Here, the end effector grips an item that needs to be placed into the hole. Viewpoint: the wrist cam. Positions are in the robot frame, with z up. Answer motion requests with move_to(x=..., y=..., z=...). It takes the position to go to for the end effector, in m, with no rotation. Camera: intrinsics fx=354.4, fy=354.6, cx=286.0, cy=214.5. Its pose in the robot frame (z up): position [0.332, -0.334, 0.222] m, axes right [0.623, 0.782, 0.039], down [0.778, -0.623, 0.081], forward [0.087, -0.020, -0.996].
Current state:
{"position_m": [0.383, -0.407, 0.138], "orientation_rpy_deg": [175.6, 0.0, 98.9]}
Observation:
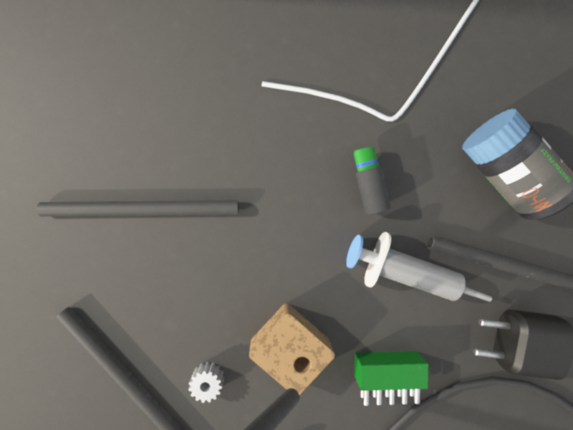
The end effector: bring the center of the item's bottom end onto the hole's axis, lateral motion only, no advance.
move_to(x=0.385, y=-0.398, z=0.138)
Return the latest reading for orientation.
[175.6, 0.0, 98.9]
